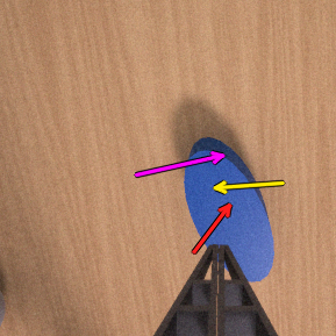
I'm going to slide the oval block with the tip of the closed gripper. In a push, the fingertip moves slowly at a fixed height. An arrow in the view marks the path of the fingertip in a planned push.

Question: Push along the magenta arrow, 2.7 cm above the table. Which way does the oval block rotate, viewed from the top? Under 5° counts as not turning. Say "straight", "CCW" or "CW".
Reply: CW
